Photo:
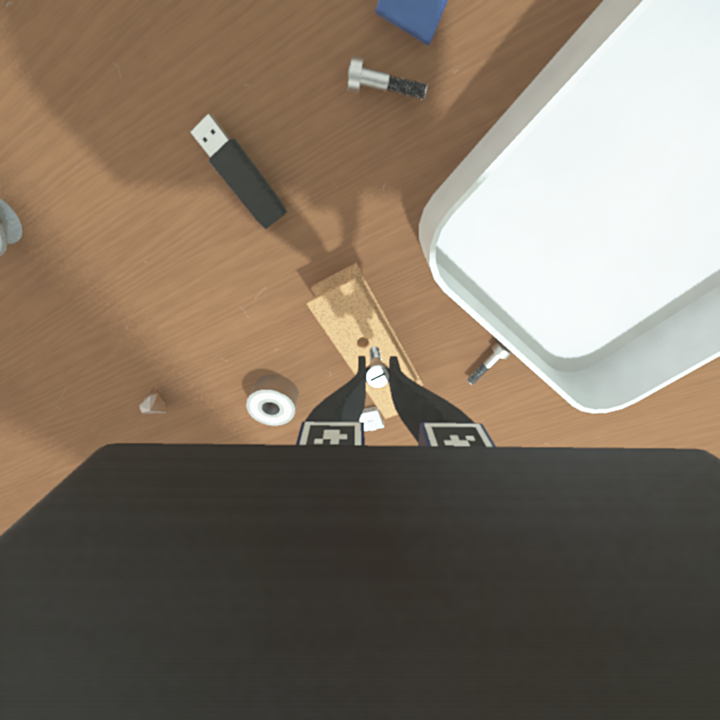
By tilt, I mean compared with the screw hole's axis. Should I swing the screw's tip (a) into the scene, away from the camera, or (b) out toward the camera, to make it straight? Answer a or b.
b
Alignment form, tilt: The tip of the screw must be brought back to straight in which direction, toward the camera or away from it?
The tip must be brought back 12° toward the camera.
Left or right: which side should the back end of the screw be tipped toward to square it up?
Left
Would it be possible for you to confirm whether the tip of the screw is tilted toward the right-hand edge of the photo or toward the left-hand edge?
It is tilted toward the left-hand edge.
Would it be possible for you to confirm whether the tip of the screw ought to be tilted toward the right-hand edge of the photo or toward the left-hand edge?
It ought to be tilted toward the right-hand edge.
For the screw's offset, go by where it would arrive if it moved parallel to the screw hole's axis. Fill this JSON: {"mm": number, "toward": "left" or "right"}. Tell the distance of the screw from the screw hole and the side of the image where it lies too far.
{"mm": 7, "toward": "right"}
